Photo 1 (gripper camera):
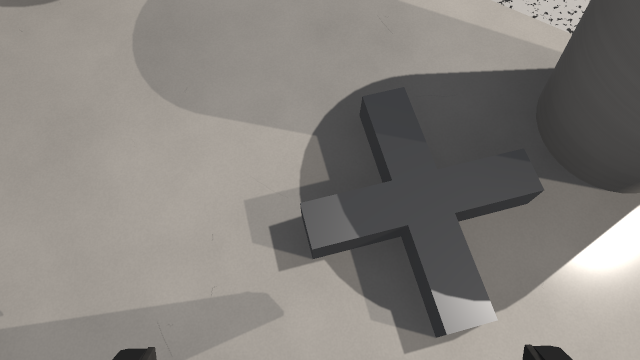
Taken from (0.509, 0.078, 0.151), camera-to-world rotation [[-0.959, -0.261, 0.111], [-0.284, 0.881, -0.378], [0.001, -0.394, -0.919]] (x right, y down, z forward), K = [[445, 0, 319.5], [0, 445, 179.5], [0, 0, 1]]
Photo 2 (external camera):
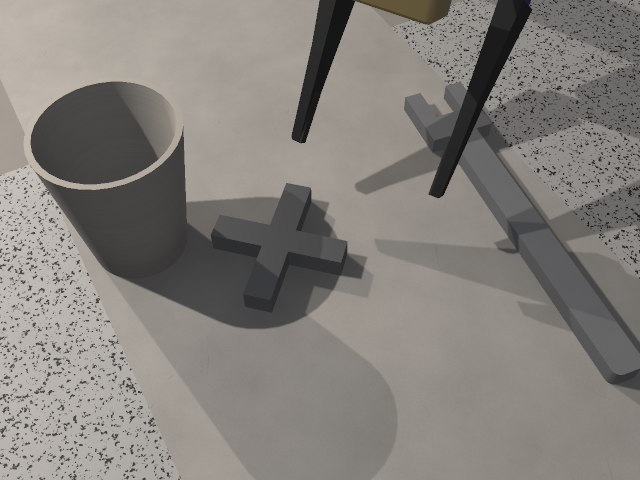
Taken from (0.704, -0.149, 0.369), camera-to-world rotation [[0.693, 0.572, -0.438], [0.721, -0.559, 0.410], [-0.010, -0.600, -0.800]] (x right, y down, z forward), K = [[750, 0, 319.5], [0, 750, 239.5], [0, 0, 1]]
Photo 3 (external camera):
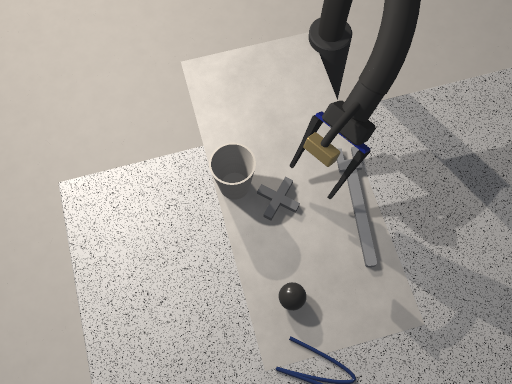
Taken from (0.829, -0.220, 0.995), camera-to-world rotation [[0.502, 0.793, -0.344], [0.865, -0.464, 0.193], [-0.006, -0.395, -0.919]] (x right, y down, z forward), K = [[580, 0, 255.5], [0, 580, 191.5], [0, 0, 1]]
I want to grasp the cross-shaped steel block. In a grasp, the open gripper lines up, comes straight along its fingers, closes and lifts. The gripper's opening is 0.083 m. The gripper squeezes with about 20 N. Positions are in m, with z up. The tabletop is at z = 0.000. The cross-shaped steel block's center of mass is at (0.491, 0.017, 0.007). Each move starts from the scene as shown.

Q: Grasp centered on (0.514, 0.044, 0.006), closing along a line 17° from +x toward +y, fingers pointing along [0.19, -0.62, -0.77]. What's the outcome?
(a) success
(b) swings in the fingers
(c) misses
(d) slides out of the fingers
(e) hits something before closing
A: e

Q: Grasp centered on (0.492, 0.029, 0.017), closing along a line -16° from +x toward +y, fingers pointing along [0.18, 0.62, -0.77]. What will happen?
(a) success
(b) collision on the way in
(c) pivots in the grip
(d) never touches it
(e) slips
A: b

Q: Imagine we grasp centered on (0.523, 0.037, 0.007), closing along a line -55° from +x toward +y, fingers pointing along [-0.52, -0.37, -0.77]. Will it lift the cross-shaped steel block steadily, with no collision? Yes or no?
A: Yes

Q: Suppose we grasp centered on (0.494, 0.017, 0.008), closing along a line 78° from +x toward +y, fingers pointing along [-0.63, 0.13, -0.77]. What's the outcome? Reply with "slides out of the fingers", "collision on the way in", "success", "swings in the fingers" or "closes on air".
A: slides out of the fingers

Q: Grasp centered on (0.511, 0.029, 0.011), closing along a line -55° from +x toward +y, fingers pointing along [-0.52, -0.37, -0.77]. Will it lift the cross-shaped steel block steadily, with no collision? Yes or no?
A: Yes

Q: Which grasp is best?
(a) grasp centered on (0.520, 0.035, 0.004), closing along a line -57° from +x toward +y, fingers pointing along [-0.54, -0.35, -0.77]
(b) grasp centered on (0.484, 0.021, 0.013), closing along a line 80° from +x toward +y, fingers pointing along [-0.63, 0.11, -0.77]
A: (a)
